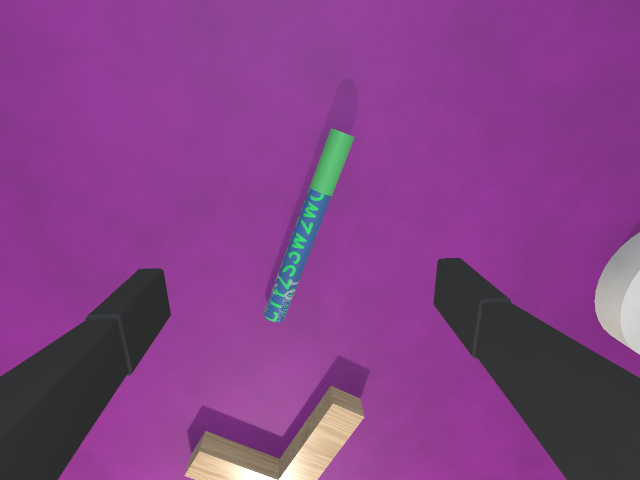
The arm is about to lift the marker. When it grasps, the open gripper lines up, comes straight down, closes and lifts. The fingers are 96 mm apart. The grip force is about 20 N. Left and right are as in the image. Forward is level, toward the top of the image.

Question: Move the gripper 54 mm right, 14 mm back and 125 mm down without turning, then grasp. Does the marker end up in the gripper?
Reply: No

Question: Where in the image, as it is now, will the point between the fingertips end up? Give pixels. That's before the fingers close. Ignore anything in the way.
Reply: (377, 227)

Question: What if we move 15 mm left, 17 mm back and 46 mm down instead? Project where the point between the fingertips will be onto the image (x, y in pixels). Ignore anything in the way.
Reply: (273, 278)

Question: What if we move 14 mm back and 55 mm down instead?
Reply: (302, 265)

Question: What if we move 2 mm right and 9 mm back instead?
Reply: (309, 310)

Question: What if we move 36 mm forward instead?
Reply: (302, 189)
